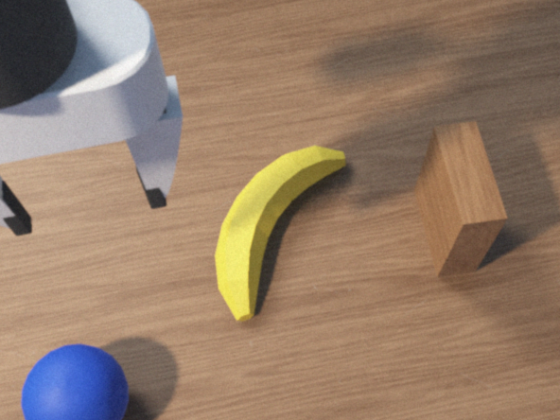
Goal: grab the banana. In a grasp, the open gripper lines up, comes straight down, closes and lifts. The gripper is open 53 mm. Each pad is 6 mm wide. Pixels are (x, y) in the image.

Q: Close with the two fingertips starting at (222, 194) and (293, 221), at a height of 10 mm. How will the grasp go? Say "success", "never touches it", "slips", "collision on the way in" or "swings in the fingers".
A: success
